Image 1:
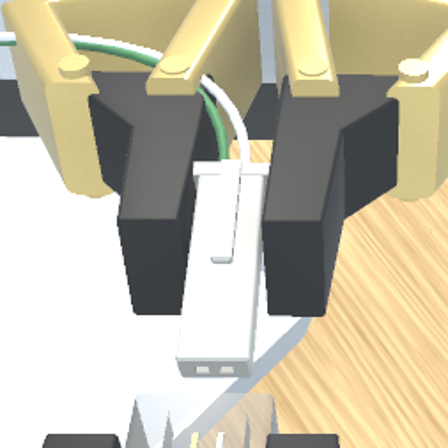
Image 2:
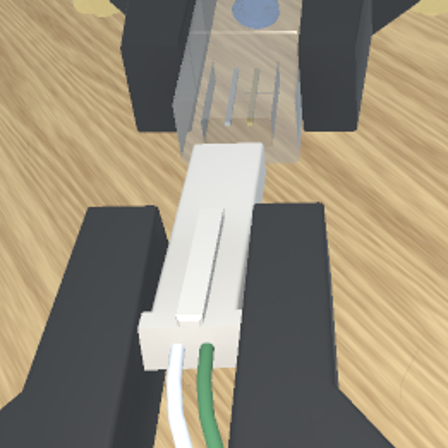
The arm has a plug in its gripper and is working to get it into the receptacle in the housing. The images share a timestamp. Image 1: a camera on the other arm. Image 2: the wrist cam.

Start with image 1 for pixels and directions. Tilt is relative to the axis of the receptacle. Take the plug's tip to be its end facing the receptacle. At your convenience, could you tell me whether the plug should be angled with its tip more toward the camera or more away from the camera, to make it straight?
Toward

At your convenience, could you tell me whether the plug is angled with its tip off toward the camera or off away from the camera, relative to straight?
Away

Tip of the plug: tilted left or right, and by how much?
Right by 2°

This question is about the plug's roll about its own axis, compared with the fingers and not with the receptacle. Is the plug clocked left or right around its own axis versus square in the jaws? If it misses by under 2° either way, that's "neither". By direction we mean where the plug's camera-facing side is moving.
neither

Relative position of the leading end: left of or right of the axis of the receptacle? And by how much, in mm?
Left, 0.4 mm

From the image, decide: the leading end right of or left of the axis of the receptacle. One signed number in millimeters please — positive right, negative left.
-0.4

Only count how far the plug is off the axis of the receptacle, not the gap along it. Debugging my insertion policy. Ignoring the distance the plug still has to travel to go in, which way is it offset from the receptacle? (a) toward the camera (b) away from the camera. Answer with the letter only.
a

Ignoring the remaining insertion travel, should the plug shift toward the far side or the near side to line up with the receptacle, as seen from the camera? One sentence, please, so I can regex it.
It should shift toward the far side.
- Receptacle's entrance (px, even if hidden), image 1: [210, 423]
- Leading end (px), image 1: [214, 369]
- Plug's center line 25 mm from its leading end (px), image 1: [232, 198]
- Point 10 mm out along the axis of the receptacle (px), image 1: [220, 353]
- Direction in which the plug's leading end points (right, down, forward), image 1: [0.00, 0.79, -0.61]
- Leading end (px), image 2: [230, 158]
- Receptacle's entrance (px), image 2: [237, 132]
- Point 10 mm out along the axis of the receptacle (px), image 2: [227, 194]
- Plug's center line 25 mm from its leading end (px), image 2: [198, 316]
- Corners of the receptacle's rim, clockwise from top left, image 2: [200, 118], [270, 118], [273, 146], [204, 147]
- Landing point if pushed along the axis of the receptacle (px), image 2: [236, 122]
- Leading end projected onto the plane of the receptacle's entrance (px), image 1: [207, 413]

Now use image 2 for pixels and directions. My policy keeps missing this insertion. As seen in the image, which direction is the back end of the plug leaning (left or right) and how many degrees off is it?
Left, 2 degrees

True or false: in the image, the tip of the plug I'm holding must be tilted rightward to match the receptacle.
False

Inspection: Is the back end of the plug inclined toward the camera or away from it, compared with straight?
The back end is inclined 11° toward the camera.

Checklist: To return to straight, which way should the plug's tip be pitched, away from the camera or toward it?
The tip should be pitched 11° toward the camera.
